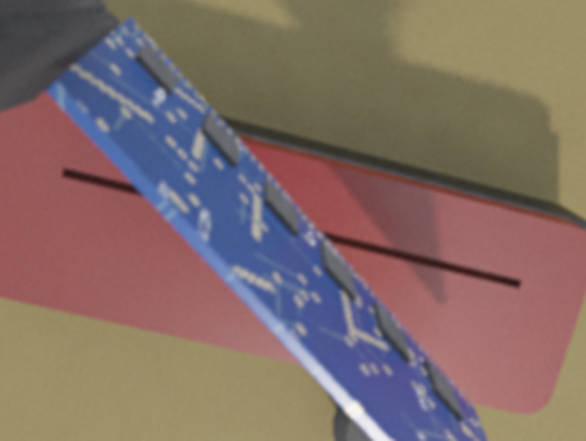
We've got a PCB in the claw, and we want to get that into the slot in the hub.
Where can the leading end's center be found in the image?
(311, 228)
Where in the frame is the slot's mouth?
(300, 230)
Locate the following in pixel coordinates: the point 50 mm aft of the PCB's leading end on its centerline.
(331, 363)
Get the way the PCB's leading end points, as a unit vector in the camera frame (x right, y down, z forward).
[-0.07, -0.30, 0.95]
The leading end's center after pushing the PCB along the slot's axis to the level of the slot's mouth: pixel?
(303, 203)
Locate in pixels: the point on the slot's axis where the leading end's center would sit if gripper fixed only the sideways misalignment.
(307, 258)
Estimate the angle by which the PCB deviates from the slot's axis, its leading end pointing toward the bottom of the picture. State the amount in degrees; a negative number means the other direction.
-6.0
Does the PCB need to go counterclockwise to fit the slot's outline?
Yes
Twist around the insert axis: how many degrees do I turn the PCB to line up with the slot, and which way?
35.0°, counterclockwise
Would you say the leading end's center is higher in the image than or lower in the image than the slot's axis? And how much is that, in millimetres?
higher, 5.4 mm
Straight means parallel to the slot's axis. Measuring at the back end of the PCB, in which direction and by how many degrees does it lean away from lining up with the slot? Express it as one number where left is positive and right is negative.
+1.6°
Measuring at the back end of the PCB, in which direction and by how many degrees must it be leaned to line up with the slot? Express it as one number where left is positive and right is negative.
-1.6°
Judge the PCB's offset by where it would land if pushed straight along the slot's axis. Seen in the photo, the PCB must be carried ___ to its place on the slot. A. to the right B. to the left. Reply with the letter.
B
